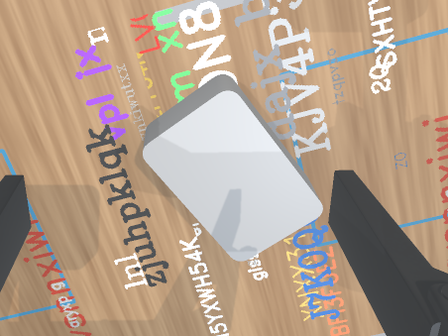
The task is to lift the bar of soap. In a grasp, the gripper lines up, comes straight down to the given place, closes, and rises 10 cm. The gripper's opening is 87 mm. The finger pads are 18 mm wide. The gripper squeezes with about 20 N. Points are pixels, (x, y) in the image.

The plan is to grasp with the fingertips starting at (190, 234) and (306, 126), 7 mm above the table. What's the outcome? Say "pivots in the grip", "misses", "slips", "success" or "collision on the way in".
success
